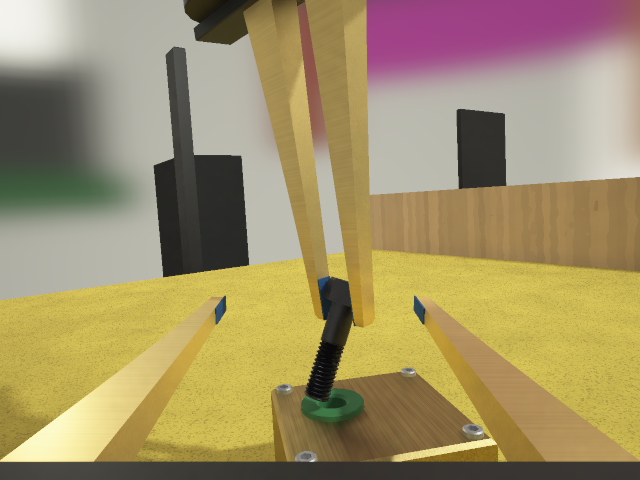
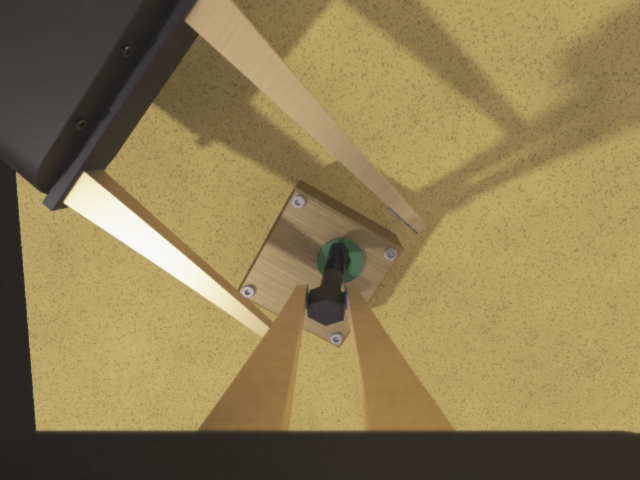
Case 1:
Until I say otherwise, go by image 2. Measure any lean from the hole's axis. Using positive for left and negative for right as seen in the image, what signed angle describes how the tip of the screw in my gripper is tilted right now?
-8°
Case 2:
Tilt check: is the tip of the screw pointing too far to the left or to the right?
right
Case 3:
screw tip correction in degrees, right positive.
-8
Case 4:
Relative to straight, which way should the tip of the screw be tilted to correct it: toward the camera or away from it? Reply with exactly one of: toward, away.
away
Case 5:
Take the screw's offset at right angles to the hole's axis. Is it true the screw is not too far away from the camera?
Yes
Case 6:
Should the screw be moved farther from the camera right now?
Yes
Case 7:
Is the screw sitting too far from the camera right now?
No
